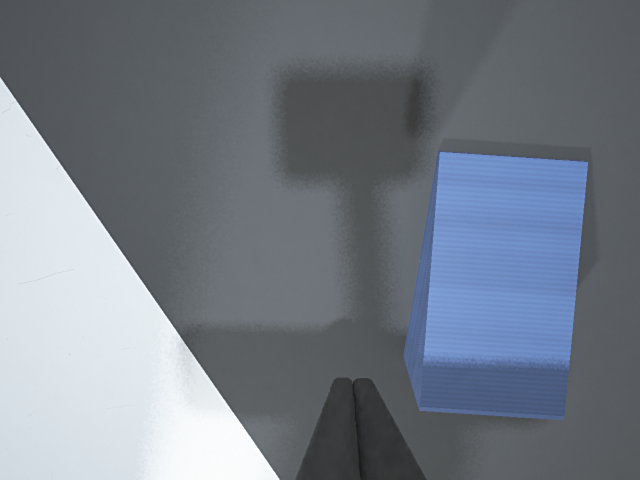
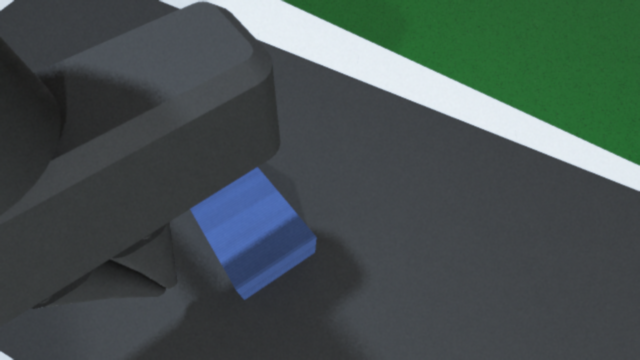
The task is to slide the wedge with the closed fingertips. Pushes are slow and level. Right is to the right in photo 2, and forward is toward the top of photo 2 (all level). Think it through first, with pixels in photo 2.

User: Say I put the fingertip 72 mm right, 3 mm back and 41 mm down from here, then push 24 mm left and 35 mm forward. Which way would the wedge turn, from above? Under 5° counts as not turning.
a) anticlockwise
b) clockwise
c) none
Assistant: Center of mass: (252, 229)
Path: (298, 300) to (264, 246)
The line of the push goes through the center of mass.
That leaves almost no lever to turn it.
Answer: c
